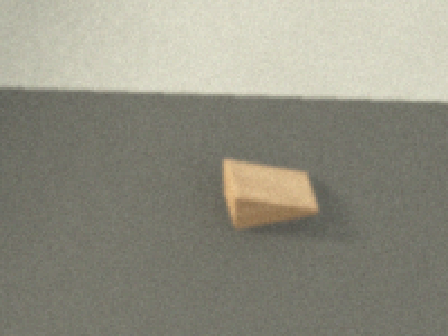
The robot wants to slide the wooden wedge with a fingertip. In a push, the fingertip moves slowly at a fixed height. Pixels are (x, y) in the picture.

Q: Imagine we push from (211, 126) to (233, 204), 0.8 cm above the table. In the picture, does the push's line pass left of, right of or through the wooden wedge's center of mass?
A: Left of it

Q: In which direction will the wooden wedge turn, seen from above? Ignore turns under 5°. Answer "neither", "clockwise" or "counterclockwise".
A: counterclockwise
